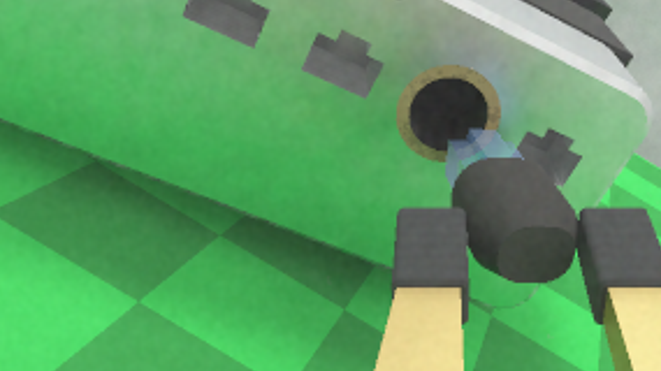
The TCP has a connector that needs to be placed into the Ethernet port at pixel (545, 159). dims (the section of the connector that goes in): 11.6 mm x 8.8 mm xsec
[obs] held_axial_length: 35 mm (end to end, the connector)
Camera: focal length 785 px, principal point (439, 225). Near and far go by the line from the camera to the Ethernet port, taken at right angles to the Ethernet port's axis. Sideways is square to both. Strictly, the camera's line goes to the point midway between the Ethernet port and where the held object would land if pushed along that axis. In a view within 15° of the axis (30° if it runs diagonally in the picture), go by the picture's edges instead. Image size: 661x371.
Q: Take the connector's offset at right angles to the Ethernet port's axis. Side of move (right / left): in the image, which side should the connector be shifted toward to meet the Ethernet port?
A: Right
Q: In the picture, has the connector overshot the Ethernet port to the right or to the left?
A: It has overshot to the left.
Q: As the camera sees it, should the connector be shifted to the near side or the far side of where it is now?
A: the far side
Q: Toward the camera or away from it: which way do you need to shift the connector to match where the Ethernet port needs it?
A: Away
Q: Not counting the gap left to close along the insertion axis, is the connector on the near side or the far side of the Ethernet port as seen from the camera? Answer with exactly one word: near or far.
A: near
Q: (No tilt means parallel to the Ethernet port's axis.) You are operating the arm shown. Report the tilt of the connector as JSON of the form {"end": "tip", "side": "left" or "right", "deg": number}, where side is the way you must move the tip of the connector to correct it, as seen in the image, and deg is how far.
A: {"end": "tip", "side": "right", "deg": 7.1}
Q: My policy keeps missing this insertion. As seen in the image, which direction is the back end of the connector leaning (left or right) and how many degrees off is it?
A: Right, 7.1 degrees
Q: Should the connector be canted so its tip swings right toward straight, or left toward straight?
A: Right
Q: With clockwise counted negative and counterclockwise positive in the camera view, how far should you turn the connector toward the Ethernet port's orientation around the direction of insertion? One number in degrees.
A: -20.7°
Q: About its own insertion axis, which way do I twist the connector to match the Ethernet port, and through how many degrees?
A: Clockwise, through 20.7 degrees.
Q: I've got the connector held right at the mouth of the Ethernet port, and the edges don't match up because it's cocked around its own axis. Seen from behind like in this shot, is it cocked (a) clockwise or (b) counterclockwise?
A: b
